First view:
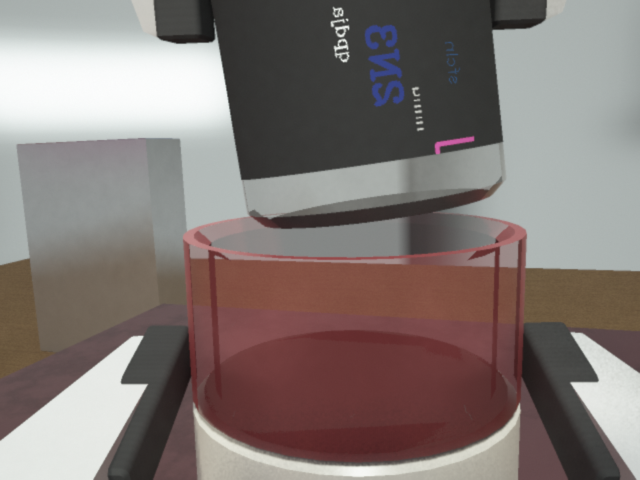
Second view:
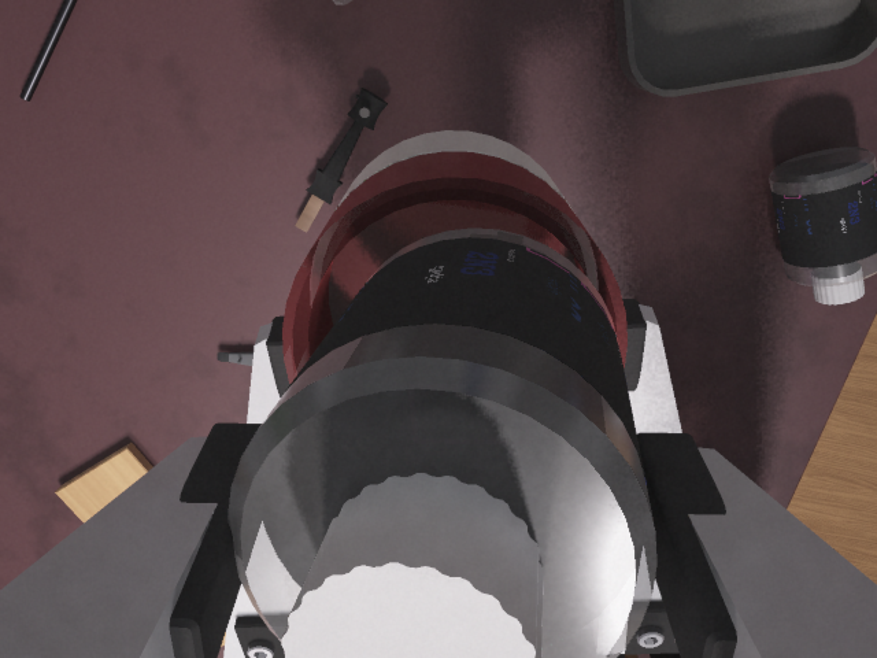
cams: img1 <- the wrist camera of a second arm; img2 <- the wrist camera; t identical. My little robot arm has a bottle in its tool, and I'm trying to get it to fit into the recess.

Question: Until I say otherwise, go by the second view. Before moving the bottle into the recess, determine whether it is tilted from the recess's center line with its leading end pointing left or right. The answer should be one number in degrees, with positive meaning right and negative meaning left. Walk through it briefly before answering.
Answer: Leading end at [479, 357]
50 mm back along its center line: [428, 582]
If it were straight, that would be at [500, 584]
The difference has a component of 72.1 px left
At about 11.5 px/mm, that's 72.1 / 11.5 = 6.3 mm
Its rear end leans asin(6.3 / 50) = 7° that way, so its leading end points right
So: +7
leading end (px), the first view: [375, 206]
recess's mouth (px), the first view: [351, 227]
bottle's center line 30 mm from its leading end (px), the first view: [348, 7]
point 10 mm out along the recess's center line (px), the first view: [351, 163]
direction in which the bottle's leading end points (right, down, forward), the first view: [0.15, 0.98, 0.15]
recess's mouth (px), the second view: [454, 349]
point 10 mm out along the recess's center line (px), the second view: [454, 377]
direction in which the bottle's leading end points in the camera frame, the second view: [0.14, -0.36, 0.92]
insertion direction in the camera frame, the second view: [0.01, -0.36, 0.93]
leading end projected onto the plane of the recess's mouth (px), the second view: [479, 348]
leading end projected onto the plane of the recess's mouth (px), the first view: [375, 227]

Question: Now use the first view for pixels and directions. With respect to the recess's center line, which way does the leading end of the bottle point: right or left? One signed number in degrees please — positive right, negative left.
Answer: +7
